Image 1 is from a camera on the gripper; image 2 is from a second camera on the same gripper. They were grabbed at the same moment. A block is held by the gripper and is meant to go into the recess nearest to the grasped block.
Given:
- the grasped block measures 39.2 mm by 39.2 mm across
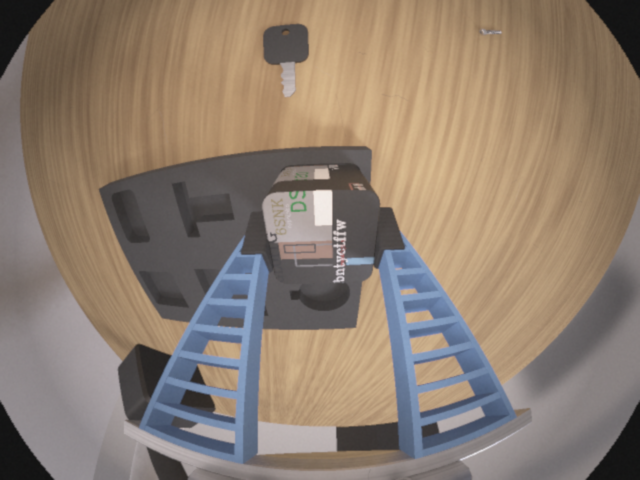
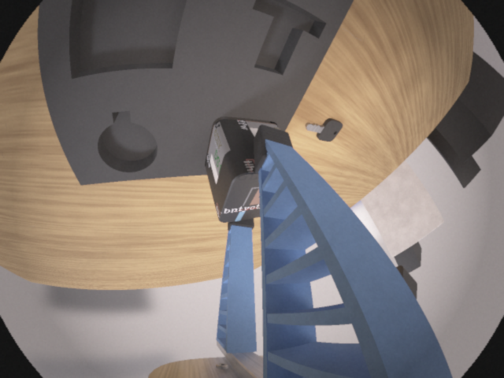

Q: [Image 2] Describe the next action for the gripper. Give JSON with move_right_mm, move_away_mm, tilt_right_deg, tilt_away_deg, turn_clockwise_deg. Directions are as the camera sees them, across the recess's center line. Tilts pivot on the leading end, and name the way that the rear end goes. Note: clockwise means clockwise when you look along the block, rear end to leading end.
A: {"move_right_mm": 0.1, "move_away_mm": 0.1, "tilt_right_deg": 0, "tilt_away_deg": 0, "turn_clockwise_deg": 0}
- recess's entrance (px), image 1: (321, 201)
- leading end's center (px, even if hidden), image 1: (321, 203)
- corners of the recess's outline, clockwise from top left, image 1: (278, 165), (361, 163), (358, 234), (286, 236)
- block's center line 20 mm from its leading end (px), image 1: (321, 221)
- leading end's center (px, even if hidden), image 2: (240, 147)
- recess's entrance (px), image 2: (240, 146)
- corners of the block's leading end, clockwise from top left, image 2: (215, 118), (279, 124), (257, 168), (205, 170)
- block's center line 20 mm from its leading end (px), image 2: (251, 172)
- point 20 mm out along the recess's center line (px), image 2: (251, 170)
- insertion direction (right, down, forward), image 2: [-0.33, -0.79, 0.51]
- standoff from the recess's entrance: 1 mm
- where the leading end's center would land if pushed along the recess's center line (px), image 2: (240, 146)
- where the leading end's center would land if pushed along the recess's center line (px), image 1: (321, 202)
